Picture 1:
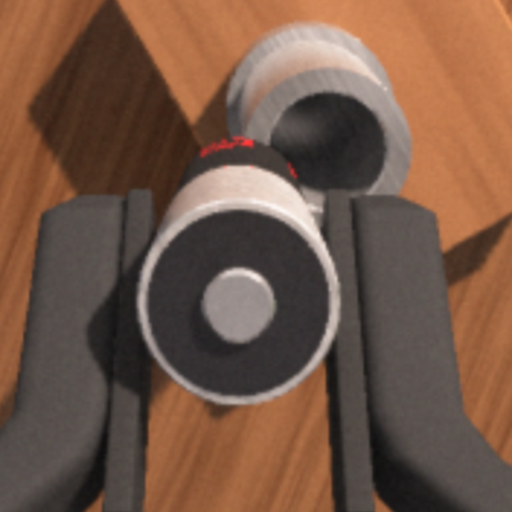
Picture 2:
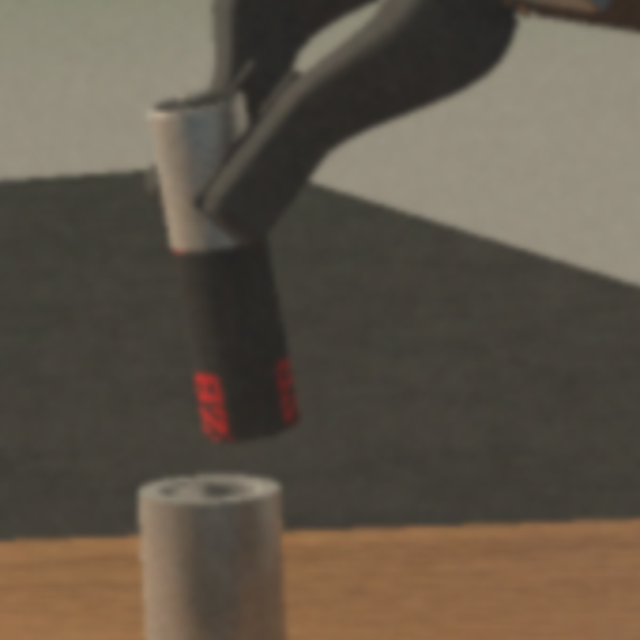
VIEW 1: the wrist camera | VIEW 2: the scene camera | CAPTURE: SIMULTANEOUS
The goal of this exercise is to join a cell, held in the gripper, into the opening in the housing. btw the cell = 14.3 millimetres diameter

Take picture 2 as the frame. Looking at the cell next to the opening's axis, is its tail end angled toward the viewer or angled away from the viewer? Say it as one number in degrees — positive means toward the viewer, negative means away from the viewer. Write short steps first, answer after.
If it were straight, the cell would be seen about 81° from end-on
It's seen about 77° from end-on
Its tail end leans 81 - 77 = 4° toward the viewer, so its tip points away from the viewer
Answer: 4
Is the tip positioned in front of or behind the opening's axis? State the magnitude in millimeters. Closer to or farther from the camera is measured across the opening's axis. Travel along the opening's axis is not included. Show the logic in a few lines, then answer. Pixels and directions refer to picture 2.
Picture 2: tip at (253, 429), opening at (209, 489)
Picture 1: tip at (238, 198), opening at (327, 150)
Let g be the gap along the axis, d the offset away from picture 2's camera, and s the offset to the right in picture 2
s ≈ 7.1 mm
In picture 2 it looks 8.4 mm out along the axis: 0.98 g + 0.18 d = 8.4
In picture 1 it looks -11.8 mm across the axis (right is positive): 0.71 d - 0.7 s = -11.8
Solving: g = 10.3 mm, d = -9.6 mm
Answer: 9.6 mm in front
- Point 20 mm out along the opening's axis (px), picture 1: (347, 195)
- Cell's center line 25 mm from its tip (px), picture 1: (238, 237)
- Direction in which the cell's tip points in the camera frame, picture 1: [0.00, 0.06, 1.00]
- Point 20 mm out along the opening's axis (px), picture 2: (202, 356)
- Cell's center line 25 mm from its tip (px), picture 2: (224, 265)
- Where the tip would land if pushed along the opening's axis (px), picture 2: (256, 499)
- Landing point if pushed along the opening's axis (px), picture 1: (237, 175)
